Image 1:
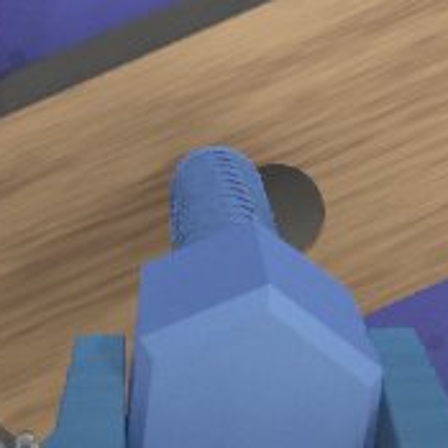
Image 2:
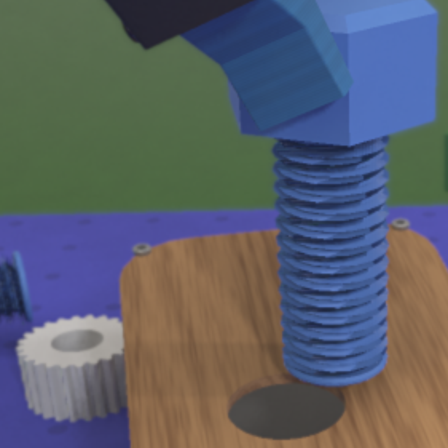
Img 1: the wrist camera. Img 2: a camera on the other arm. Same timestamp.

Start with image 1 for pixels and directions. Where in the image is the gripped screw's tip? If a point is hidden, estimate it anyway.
(216, 190)
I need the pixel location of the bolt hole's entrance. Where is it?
(274, 214)
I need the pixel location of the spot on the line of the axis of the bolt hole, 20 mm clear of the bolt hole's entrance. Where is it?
(294, 266)
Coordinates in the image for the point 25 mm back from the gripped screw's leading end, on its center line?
(226, 255)
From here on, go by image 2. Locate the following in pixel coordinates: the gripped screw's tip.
(335, 361)
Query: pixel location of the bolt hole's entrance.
(286, 405)
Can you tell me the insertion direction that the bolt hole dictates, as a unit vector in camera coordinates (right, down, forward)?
[0.01, 0.81, 0.58]
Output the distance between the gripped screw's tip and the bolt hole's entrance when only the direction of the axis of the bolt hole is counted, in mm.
2.1
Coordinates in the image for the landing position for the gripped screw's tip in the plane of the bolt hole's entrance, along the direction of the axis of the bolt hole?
(335, 371)
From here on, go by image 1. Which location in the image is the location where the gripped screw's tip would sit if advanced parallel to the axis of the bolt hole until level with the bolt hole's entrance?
(215, 185)
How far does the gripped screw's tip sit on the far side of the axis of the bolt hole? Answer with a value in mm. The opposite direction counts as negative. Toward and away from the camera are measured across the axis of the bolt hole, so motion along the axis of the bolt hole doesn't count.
-9.7
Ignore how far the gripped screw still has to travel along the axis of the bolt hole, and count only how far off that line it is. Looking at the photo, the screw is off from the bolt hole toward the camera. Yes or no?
Yes
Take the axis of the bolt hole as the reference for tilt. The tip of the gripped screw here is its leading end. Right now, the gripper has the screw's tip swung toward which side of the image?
Right
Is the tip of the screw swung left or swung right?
It's swung right.
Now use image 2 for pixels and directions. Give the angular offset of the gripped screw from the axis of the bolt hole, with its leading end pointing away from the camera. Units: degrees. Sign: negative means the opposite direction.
-2
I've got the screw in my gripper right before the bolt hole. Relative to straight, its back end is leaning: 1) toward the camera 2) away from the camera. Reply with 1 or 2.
2
